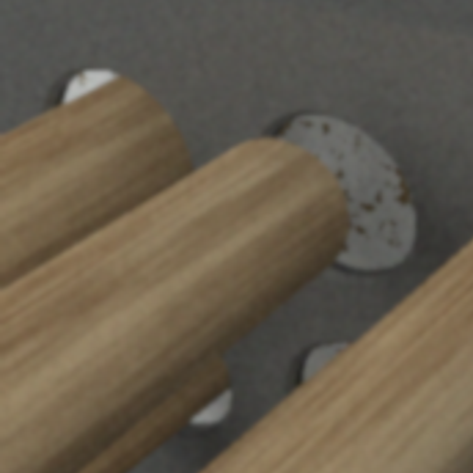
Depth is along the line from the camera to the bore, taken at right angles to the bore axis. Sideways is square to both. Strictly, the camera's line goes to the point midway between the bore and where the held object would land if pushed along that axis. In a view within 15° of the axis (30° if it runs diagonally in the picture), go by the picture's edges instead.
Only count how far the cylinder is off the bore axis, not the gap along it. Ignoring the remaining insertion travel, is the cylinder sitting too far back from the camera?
No.

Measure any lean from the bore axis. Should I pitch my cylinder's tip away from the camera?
No.

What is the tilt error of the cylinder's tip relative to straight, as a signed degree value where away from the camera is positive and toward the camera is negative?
+11°

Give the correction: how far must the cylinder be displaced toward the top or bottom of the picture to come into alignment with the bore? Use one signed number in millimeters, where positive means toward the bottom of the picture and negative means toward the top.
+3 mm
